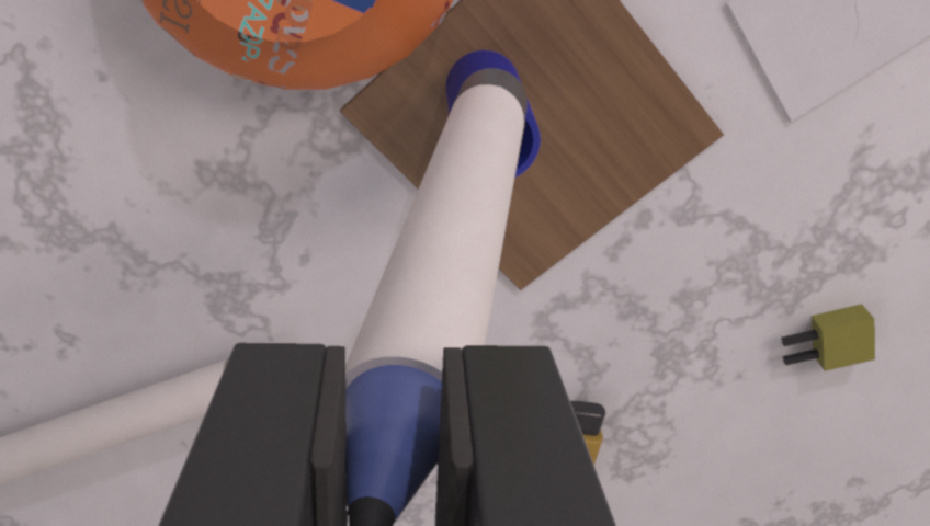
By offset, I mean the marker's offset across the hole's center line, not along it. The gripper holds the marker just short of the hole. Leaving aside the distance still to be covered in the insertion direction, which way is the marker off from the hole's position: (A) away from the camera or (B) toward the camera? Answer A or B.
B
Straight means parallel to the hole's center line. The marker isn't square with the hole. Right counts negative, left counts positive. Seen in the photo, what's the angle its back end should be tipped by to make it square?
-10°
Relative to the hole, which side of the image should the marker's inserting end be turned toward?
Left
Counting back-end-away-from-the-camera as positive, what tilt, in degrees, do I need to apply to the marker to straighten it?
3 degrees
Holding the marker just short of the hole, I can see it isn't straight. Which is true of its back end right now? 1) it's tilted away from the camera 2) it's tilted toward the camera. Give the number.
2
